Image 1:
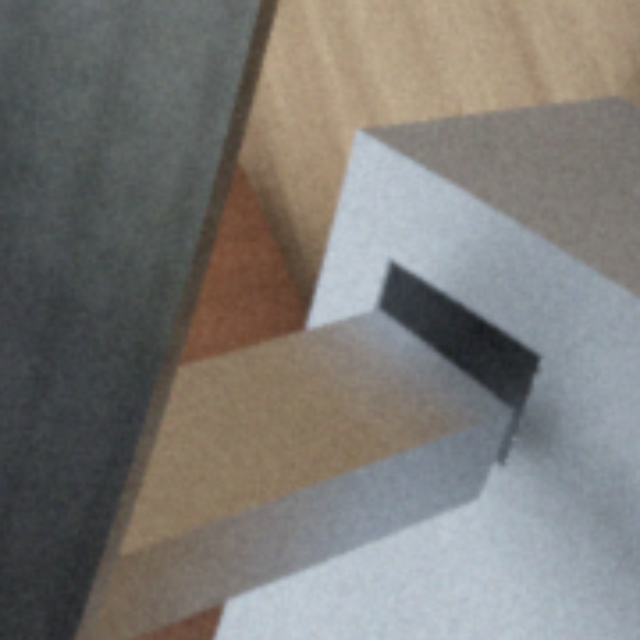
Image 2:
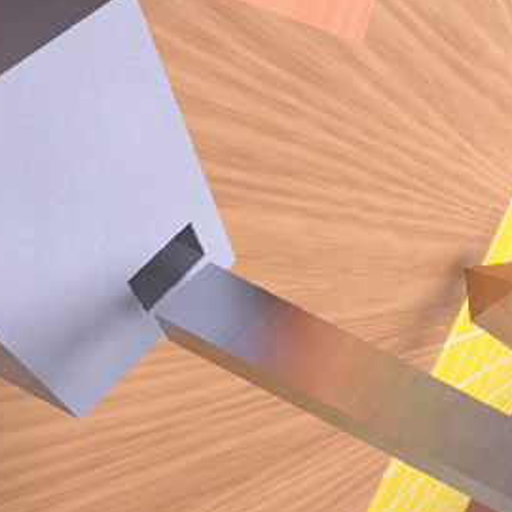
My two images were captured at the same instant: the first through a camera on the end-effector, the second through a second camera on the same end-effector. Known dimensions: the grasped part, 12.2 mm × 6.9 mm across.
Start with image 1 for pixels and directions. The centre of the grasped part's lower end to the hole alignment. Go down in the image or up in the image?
up
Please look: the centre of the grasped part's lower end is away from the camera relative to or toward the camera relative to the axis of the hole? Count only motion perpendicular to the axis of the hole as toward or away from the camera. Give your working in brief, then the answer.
Image 1: tip at [429, 402], hole at [447, 362]
Image 2: tip at [188, 300], hole at [168, 268]
Let g be the gap along the axis, d the offset away from image 1's camera, and s the offset downward in image 1
s ≈ 2.2 mm
In image 1 it looks 1.9 mm out along the axis: 0.62 g + 0.79 d - 0.01 s = 1.9
In image 2 it looks 4.5 mm out along the axis: 0.84 g - 0.18 d - 0.51 s = 4.5
Solving: g = 6.2 mm, d = -2.4 mm
Answer: toward
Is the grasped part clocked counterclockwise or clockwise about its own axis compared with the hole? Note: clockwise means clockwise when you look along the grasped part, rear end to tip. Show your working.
Across its tip, its midline runs from [364, 352] to [496, 455]
Matched to the hole, that would run from [363, 356] to [498, 450]
So it's rolled about 3° clockwise
Answer: clockwise
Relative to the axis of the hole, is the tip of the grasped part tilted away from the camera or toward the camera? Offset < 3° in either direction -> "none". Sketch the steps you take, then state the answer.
If it were straight, the grasped part would be seen about 39° from end-on
It's seen about 40° from end-on
Its rear end leans 40 - 39 = 1° away from the camera, so its tip points toward the camera
Answer: none
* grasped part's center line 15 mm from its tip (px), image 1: [283, 453]
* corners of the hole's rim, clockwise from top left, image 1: [389, 260], [540, 357], [502, 467], [360, 366]
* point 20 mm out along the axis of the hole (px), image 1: [259, 414]
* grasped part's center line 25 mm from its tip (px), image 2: [327, 372]
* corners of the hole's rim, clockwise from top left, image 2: [127, 282], [190, 222], [205, 255], [147, 313]
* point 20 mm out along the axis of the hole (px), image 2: [279, 326]
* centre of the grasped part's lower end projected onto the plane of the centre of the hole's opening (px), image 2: [154, 282]
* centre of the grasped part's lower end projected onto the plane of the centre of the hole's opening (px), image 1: [482, 386]
